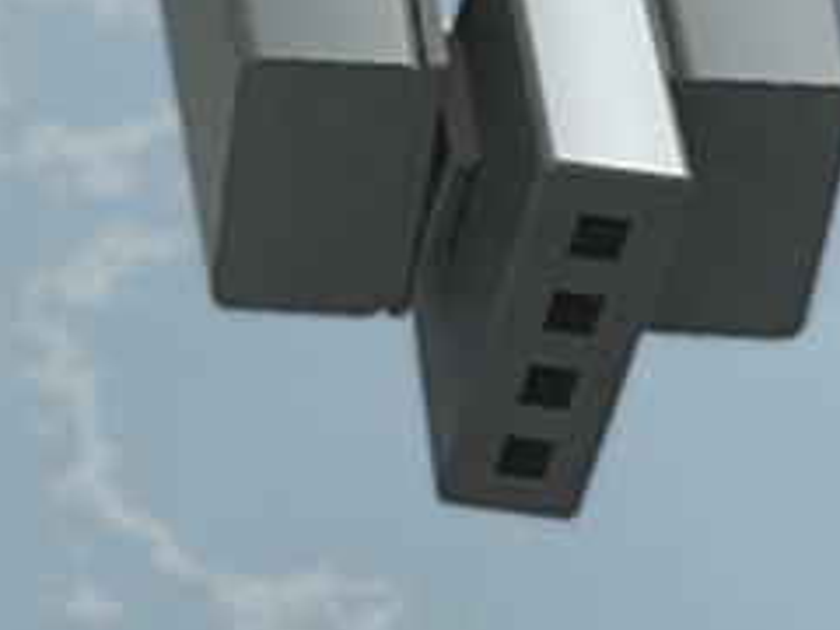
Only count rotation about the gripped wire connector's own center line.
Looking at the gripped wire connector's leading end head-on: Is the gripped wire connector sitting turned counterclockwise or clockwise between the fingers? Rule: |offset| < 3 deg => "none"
Clockwise
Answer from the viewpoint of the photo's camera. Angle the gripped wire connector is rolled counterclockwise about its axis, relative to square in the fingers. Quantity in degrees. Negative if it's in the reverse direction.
-6
